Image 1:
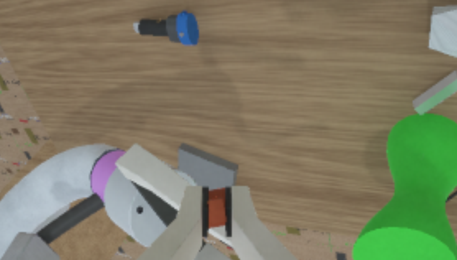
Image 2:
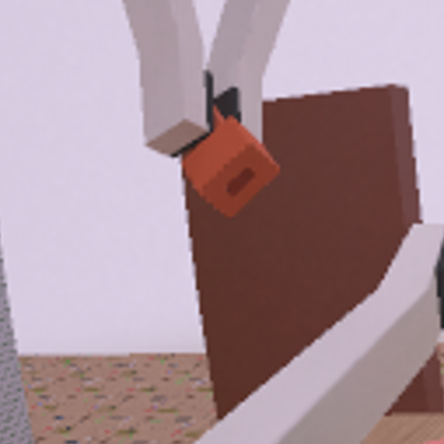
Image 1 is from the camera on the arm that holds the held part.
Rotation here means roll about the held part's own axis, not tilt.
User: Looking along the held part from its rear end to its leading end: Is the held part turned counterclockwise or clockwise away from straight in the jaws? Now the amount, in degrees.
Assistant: counterclockwise, 10°
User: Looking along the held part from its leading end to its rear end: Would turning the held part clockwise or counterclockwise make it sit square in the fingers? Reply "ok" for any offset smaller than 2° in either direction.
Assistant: counterclockwise
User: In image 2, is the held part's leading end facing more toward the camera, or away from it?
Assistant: toward
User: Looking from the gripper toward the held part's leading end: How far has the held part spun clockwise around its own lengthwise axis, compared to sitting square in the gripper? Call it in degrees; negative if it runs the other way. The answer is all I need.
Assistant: -10
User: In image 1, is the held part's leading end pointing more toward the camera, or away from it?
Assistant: away
